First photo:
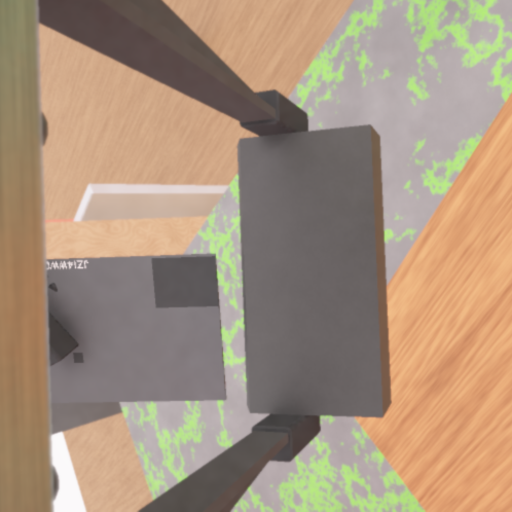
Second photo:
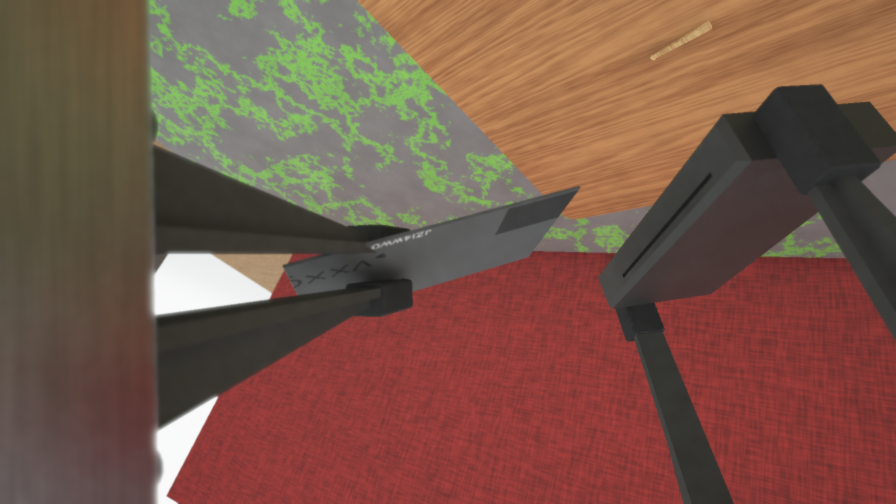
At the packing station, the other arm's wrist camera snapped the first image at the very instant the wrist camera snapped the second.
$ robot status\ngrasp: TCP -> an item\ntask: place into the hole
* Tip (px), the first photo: (221, 328)
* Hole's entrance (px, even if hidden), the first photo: (245, 261)
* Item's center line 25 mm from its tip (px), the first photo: (153, 329)
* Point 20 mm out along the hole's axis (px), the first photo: (188, 263)
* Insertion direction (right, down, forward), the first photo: [0.97, -0.04, -0.23]
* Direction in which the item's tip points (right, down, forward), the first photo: [1.00, -0.03, -0.06]
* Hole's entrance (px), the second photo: (659, 233)
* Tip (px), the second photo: (550, 226)
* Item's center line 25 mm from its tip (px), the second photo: (484, 245)
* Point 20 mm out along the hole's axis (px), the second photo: (595, 242)
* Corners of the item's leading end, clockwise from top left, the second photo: (577, 187), (579, 190), (529, 255), (528, 253)
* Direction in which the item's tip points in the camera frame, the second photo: [0.93, -0.26, 0.24]
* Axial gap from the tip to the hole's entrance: 21 mm
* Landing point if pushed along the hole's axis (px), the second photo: (606, 219)
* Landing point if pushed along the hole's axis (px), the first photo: (274, 327)
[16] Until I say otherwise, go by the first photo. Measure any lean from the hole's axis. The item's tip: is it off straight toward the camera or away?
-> Away, by 10°.
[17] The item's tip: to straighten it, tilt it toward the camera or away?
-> Toward, by 10°.
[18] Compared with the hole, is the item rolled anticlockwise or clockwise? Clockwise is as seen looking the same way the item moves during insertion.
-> Clockwise
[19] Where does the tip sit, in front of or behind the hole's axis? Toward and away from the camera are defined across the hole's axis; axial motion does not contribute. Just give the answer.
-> Behind
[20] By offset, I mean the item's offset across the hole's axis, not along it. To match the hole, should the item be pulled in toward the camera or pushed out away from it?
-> Pulled in
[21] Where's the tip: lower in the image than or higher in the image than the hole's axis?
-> Lower
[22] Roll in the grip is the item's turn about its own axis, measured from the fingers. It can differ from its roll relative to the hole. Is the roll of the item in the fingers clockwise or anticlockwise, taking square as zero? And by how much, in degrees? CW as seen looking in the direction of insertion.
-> 22° anticlockwise
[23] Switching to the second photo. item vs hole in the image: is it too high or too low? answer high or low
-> high
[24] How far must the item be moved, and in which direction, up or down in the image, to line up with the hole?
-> 6 mm down
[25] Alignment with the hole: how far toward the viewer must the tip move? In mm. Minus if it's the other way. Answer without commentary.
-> 31
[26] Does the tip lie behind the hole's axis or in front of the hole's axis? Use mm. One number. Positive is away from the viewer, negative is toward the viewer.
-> 31
